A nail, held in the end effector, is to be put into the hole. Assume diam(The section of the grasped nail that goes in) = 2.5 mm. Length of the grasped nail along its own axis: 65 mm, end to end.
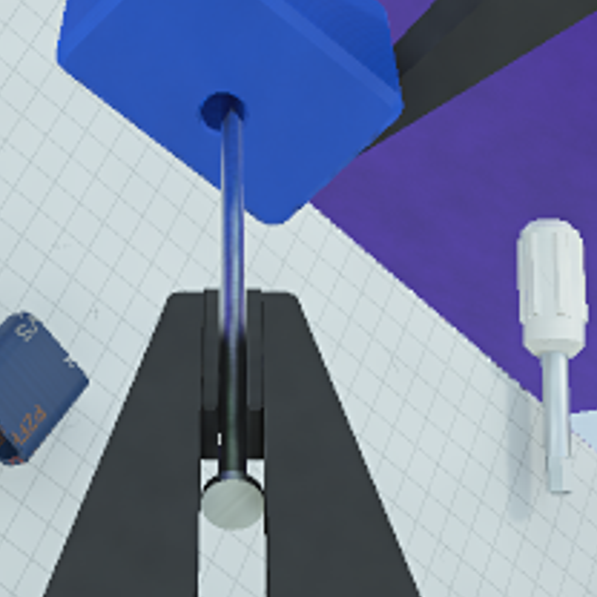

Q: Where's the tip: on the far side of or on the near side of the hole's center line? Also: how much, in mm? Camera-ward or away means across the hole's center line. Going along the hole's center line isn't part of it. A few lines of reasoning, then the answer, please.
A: Tip at (232, 109), hole at (223, 114)
Gap along the axis ≈ 0.2 mm
Pushed straight in, it lands at (232, 108)
Its miss has a component of 6.2 px to the near side
Scale that way ≈ 7.04 px/mm
Offset = 6.2 / 7.04 = 0.9 mm
=> 0.9 mm to the near side

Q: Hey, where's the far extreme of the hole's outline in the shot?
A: (222, 133)

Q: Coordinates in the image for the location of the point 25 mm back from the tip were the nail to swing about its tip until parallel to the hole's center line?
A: (231, 229)

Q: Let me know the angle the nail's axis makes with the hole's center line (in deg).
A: 0
